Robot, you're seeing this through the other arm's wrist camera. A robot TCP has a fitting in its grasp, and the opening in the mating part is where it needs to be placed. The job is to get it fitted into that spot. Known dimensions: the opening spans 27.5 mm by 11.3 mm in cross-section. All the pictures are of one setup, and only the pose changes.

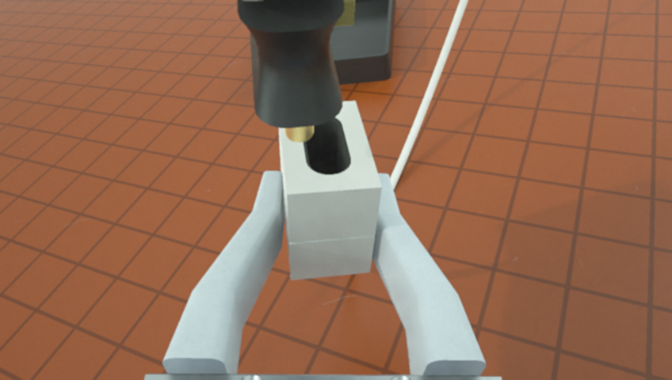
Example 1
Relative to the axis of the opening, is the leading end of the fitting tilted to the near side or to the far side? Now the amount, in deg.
far side, 8°
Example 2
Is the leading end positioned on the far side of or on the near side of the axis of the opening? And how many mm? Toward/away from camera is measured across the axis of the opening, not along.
near side, 0.7 mm
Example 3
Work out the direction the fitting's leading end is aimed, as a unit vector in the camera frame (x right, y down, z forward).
[0.00, 0.62, 0.78]

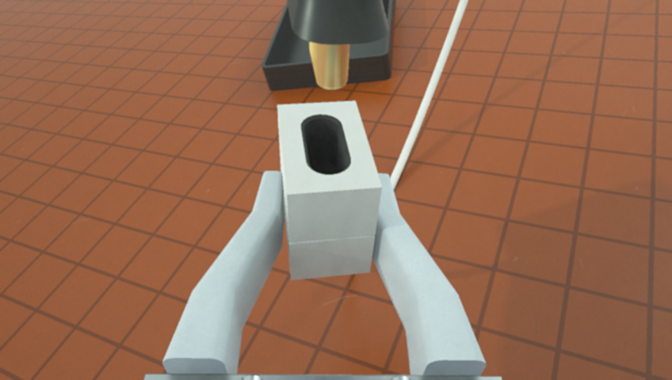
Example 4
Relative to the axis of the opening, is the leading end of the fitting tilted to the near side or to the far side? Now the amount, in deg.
0°
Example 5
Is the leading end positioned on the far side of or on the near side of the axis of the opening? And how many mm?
near side, 0.6 mm
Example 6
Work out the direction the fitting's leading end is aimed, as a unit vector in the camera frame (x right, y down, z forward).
[-0.04, 0.72, 0.69]

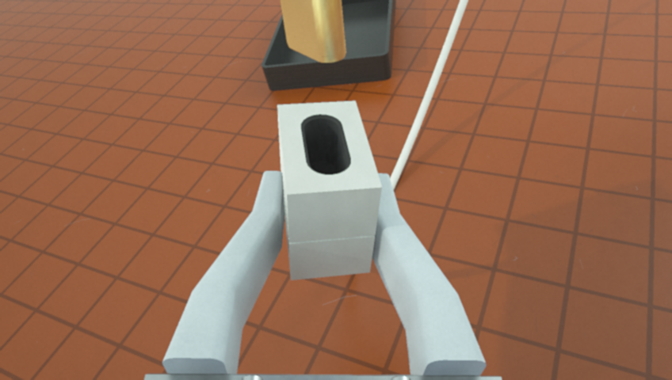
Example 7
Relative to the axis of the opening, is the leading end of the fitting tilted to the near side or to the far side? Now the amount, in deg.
near side, 10°
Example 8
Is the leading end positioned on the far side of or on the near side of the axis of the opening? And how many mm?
far side, 6.0 mm
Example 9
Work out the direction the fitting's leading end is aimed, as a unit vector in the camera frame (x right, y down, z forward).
[0.11, 0.82, 0.56]

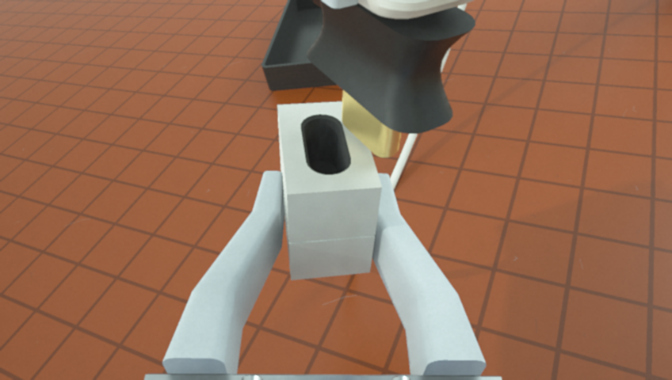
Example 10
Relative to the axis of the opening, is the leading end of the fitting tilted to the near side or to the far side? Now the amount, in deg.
0°
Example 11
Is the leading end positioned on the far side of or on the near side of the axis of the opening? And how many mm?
far side, 2.9 mm
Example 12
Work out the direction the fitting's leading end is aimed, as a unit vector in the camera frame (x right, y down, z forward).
[-0.04, 0.72, 0.70]

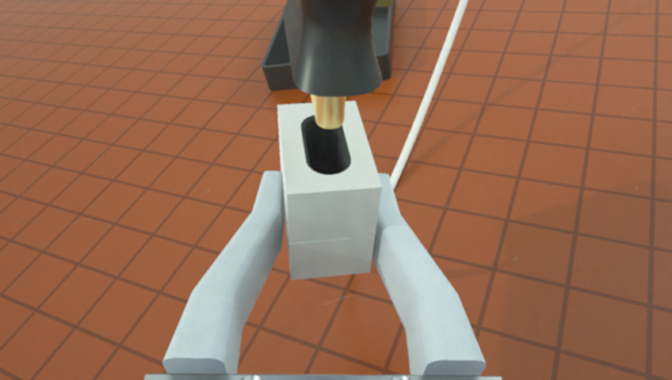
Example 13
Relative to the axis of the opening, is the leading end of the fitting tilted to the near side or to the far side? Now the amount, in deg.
0°
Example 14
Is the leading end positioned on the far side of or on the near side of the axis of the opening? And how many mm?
0.0 mm
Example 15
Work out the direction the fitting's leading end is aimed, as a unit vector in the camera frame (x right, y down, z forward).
[-0.04, 0.72, 0.70]

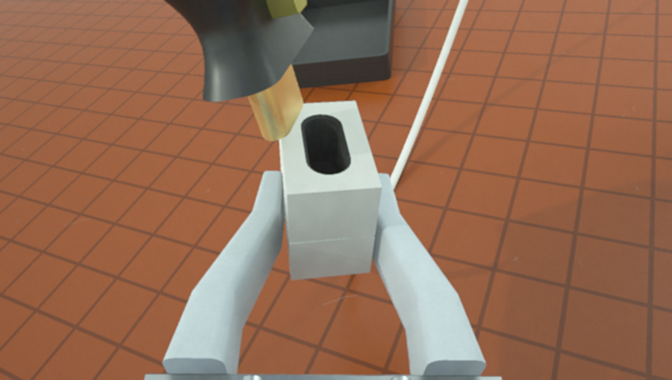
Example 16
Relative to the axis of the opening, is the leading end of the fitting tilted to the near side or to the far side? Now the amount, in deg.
near side, 11°
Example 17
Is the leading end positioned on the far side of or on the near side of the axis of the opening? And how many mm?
far side, 1.2 mm
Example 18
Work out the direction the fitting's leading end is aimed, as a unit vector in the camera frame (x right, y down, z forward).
[0.24, 0.81, 0.54]

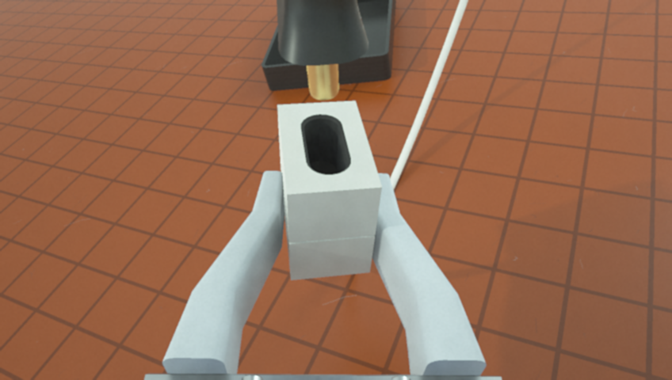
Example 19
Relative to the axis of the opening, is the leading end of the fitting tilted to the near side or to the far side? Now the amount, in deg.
far side, 2°
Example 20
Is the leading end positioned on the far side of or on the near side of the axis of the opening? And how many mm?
far side, 5.1 mm
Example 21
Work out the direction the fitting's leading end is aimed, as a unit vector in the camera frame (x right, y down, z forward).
[0.03, 0.69, 0.72]

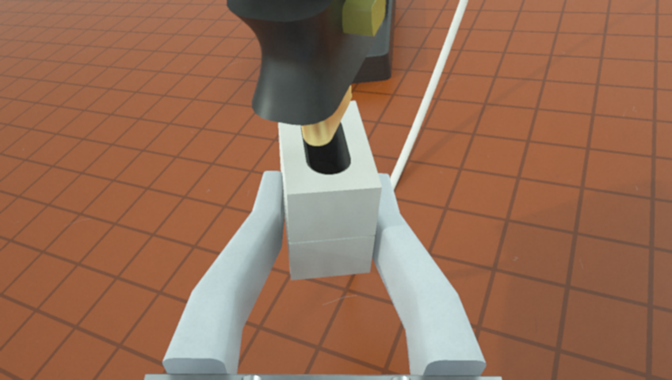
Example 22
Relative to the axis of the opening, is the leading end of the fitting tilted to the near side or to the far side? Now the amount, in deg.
far side, 4°
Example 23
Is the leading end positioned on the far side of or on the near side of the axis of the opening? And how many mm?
near side, 4.3 mm
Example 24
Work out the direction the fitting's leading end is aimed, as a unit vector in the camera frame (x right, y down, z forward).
[0.06, 0.66, 0.75]
